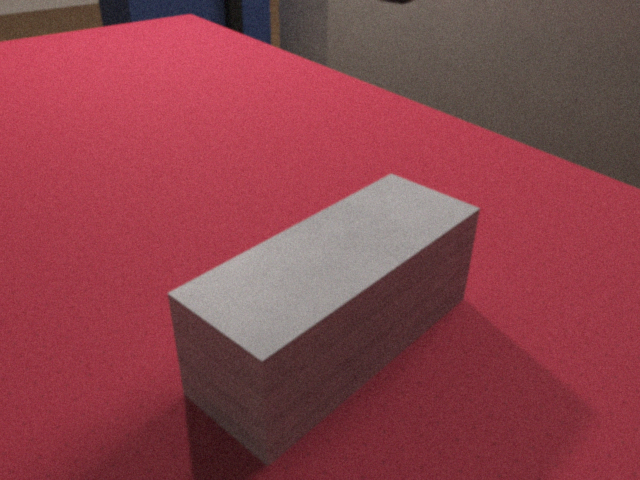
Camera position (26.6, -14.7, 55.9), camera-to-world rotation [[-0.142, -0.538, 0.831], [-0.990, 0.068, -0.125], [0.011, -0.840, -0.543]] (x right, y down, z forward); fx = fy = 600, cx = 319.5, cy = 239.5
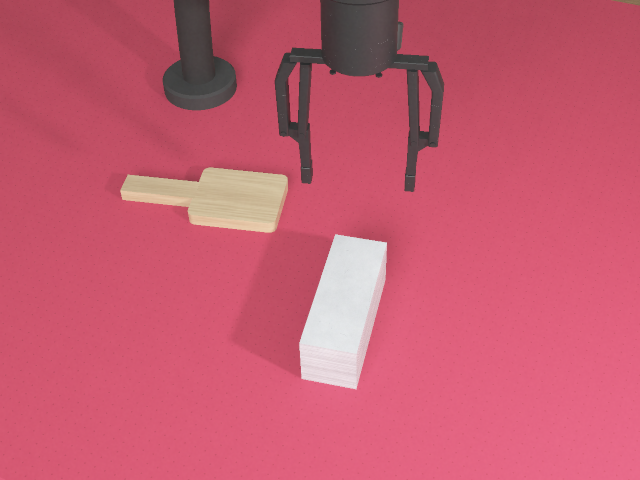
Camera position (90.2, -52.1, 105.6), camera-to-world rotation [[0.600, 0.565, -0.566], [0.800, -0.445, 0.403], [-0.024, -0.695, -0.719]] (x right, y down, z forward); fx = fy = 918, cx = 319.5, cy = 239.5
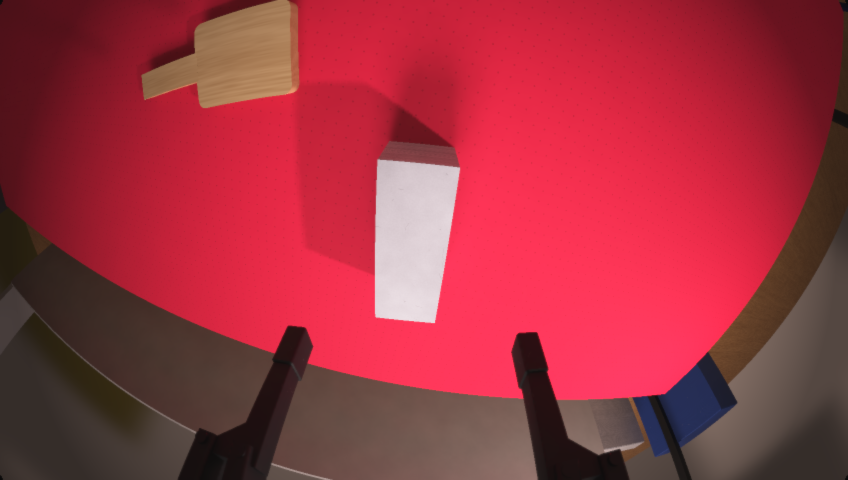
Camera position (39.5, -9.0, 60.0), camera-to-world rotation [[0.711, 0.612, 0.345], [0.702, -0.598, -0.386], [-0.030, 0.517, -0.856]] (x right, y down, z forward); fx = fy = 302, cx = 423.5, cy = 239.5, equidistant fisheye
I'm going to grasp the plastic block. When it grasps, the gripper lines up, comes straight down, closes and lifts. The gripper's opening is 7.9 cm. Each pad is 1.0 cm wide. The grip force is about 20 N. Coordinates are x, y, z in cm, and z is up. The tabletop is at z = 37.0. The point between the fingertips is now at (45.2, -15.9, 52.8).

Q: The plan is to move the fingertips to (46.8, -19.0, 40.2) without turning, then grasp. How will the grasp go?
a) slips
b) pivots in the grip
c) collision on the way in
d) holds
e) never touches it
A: d

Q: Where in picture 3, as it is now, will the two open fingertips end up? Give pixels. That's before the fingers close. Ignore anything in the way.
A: (359, 242) and (459, 243)

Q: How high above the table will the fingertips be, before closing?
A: 3.2 cm

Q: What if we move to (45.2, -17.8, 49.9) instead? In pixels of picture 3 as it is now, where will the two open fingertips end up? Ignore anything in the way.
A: (309, 309) and (469, 315)

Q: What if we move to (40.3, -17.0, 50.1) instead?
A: (234, 242) and (403, 244)
